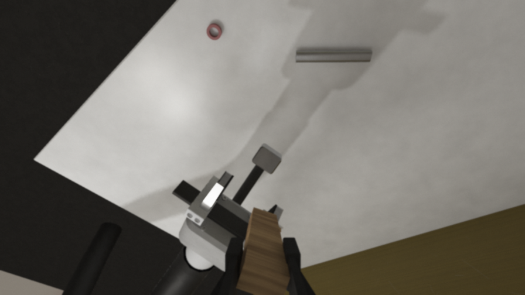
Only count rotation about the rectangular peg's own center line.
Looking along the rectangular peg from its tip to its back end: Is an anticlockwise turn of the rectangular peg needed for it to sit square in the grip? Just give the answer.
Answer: No
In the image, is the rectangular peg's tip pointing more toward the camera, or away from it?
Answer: Away
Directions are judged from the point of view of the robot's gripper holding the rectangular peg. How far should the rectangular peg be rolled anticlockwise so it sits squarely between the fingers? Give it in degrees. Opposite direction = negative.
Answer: 19
